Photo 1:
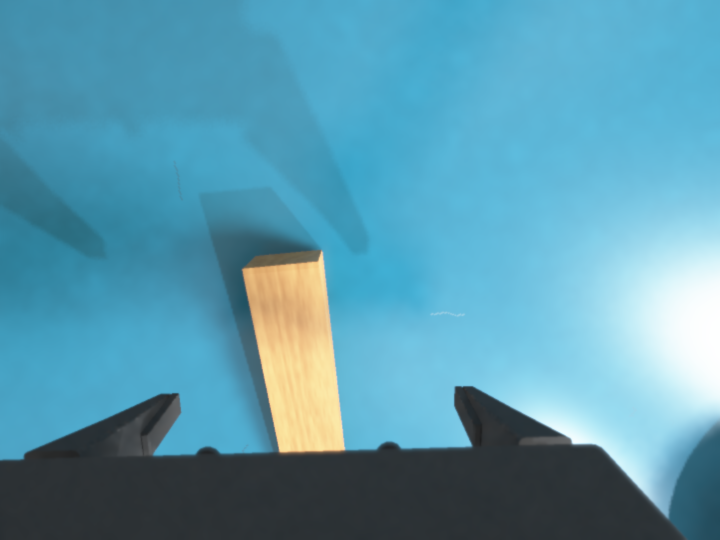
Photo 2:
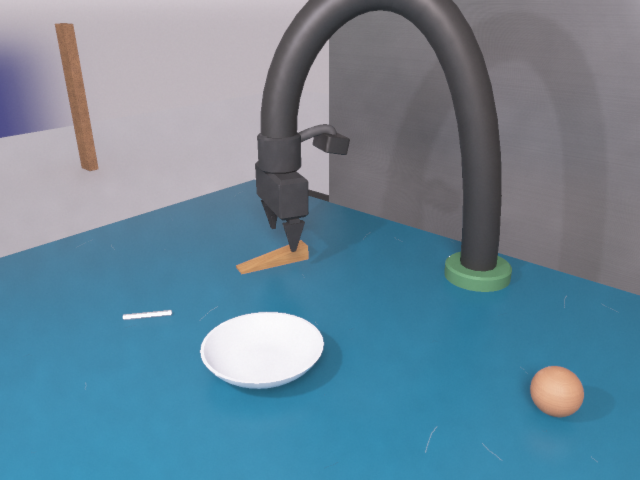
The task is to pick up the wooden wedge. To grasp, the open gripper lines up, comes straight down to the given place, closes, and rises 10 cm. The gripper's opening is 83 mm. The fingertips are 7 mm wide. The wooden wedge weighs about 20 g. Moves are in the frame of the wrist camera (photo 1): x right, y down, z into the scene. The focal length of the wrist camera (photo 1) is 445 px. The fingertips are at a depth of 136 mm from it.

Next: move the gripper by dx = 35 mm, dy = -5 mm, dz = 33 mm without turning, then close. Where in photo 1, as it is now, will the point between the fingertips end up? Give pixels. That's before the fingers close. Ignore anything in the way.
(418, 360)

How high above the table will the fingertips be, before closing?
7 mm

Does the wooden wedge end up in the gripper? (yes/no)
no

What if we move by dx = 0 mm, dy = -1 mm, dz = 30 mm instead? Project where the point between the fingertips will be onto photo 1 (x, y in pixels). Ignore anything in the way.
(325, 373)

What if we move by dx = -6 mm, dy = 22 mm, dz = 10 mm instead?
(302, 456)

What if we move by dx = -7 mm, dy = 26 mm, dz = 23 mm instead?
(303, 455)

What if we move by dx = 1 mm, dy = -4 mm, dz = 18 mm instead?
(325, 373)
